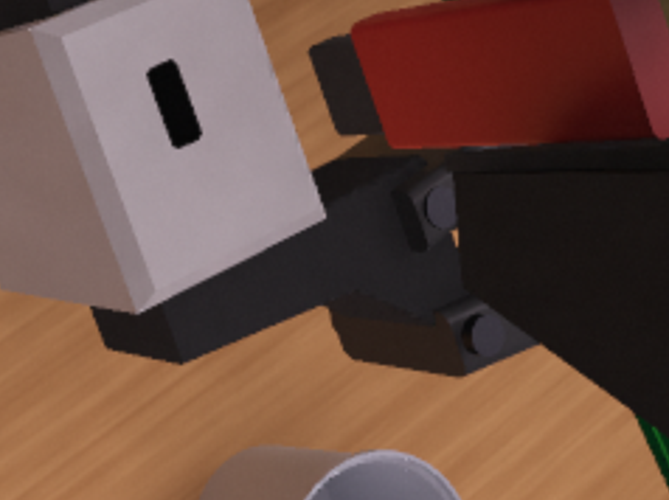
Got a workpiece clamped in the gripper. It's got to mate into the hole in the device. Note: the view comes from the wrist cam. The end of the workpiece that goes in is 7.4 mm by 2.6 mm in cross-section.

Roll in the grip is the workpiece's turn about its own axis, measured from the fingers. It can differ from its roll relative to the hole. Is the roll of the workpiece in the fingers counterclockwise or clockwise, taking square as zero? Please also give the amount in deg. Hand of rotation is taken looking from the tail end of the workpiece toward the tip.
counterclockwise, 18°

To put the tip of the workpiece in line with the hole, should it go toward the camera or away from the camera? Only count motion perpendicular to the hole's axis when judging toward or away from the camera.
away

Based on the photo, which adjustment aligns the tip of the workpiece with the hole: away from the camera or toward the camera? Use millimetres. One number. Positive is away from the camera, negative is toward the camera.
+2

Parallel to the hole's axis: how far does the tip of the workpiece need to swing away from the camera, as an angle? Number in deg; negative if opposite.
0

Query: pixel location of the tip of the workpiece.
(334, 86)

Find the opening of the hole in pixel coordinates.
(174, 104)

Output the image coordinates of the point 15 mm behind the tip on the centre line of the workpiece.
(483, 70)

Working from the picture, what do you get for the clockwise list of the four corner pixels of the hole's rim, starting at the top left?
(144, 70), (174, 56), (204, 137), (174, 151)

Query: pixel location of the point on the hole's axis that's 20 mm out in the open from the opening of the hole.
(305, 89)

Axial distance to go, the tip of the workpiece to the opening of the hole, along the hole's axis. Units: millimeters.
27 mm

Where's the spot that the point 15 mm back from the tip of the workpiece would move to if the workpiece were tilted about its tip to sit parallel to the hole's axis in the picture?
(483, 69)
